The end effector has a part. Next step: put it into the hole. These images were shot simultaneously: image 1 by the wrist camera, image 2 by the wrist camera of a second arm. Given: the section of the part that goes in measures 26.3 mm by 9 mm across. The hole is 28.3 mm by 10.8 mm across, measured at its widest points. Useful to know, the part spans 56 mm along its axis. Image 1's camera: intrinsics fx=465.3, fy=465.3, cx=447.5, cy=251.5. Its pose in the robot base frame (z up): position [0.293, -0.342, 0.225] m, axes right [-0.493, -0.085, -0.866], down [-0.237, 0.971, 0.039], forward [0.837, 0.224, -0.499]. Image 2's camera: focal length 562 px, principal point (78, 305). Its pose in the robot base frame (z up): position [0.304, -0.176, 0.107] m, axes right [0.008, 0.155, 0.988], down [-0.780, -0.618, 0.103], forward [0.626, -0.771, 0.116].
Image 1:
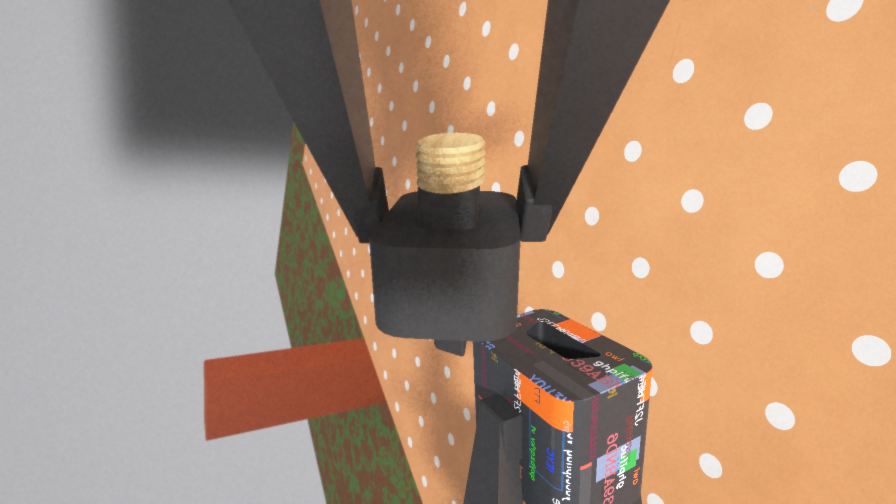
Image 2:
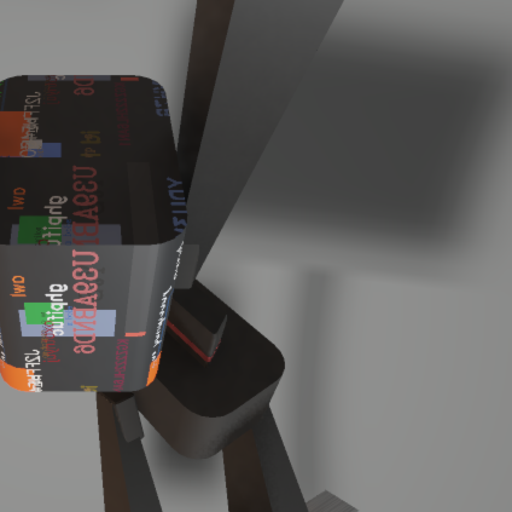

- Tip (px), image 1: (453, 332)
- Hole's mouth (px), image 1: (557, 341)
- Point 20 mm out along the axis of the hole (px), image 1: (558, 283)
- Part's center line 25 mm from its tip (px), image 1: (452, 253)
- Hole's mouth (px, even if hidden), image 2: (66, 295)
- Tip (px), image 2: (192, 298)
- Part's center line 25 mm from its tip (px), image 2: (179, 355)
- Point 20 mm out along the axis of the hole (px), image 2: (67, 341)
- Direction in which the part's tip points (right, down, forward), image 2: [0.00, -0.68, -0.74]
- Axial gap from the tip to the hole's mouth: 10.1 mm
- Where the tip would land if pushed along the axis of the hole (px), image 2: (198, 274)
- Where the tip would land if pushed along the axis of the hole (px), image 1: (454, 362)

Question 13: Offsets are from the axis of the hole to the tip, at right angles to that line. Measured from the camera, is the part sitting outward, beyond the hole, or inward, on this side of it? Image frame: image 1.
Inward

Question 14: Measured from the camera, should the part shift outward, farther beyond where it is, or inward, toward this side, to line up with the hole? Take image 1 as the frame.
Outward

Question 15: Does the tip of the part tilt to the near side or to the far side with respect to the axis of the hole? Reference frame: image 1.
Far side

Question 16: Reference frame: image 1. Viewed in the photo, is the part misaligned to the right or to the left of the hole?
Left

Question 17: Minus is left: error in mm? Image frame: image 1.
-31.9 mm

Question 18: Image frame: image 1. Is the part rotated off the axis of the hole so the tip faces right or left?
Left

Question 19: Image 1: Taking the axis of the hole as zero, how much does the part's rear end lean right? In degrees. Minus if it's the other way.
+2

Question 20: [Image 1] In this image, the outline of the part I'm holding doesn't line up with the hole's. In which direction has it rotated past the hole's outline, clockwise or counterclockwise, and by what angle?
Clockwise, 35°.

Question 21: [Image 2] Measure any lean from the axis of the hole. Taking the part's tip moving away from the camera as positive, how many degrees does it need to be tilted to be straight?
-4°

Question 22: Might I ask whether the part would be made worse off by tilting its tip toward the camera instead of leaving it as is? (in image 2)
No
